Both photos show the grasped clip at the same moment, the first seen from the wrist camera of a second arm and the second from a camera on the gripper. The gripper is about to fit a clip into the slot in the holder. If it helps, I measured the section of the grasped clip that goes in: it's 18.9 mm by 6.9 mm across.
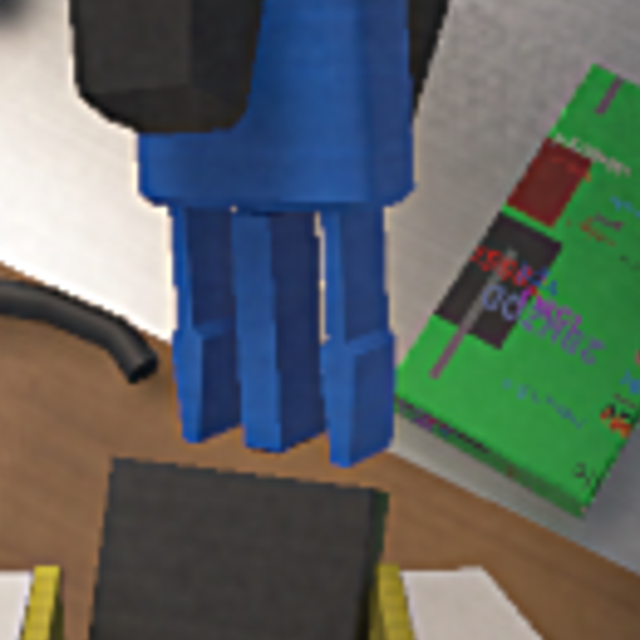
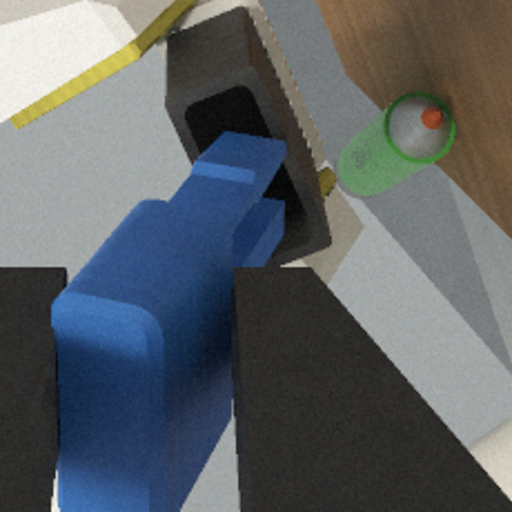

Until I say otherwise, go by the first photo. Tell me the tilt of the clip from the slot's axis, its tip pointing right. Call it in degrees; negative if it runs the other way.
+10

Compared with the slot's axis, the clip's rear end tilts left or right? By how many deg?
left, 10°

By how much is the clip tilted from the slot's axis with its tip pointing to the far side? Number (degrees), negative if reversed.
+19

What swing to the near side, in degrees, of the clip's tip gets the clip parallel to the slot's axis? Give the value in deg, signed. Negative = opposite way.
+19

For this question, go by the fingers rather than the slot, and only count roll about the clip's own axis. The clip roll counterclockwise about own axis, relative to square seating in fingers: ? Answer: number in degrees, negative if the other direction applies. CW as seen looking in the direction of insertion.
+1

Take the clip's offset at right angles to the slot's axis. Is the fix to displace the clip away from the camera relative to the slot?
Yes

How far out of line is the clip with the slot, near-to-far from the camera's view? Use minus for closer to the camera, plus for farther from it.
-1 mm

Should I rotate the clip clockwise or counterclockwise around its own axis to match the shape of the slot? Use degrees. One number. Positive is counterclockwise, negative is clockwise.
+23
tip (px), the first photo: (286, 442)
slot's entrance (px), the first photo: (253, 475)
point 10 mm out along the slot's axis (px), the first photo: (268, 358)
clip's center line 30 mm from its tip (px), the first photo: (266, 83)
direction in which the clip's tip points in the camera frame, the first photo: [0.07, 0.97, 0.25]
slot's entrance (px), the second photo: (249, 174)
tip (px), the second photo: (254, 209)
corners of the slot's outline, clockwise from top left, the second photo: (179, 108), (247, 81), (317, 239), (251, 265)
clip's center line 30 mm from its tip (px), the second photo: (145, 368)
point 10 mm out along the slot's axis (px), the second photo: (254, 216)
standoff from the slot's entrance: 3 mm
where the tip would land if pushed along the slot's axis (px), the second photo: (252, 197)
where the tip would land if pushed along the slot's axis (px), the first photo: (281, 478)

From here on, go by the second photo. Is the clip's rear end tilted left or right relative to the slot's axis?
left

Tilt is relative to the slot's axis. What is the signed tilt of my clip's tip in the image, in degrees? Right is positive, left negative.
22°
